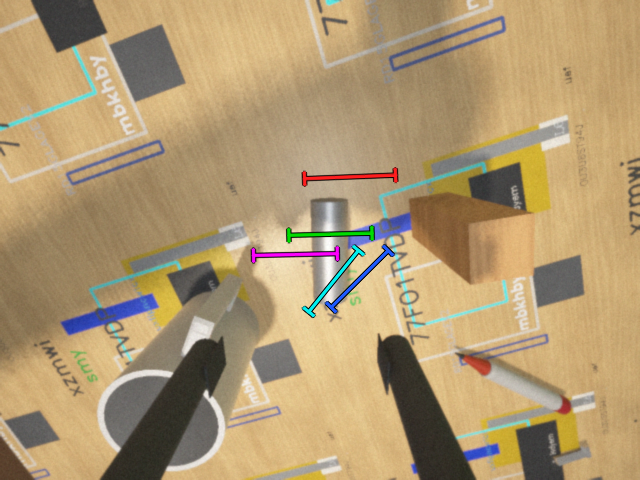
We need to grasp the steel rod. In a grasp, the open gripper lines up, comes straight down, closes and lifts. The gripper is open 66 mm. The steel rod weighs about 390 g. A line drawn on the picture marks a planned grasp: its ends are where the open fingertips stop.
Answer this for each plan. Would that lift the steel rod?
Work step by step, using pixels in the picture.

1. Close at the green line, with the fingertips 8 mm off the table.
Open fingertips: (288, 235) and (372, 233)
Way in: clear.
The fingers overlap it by 20 mm from their tips.
Width at the pads: 27 mm
Once gripped, the pads press on it head-on.
Weight: about 390 g
Center of mass: (329, 250), 12 mm horizontally from the middle of where it's gripped
The pads can hold that.
Answer: Yes
